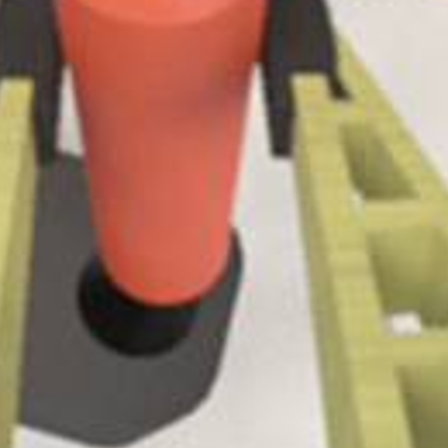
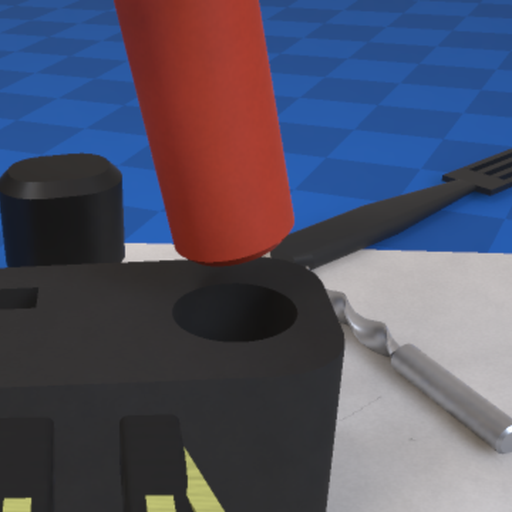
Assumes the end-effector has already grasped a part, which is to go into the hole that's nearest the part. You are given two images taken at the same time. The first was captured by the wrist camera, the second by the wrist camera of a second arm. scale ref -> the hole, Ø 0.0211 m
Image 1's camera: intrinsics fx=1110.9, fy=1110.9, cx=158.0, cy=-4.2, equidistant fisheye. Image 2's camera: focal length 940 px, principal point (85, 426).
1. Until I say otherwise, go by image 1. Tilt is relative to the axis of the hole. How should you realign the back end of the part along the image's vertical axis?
Tilt it down
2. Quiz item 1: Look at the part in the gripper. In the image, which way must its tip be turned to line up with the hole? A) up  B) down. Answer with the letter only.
A
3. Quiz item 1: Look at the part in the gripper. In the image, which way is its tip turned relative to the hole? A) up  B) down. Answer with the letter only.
B
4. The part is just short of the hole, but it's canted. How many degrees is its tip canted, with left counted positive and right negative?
-12°
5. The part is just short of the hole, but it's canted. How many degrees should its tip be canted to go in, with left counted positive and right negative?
+12°
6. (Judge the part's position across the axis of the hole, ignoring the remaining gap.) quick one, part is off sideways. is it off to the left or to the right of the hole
to the right
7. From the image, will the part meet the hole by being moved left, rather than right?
Yes
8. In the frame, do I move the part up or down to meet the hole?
down
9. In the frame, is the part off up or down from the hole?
up
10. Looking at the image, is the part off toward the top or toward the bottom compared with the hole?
It's off toward the top of the image.
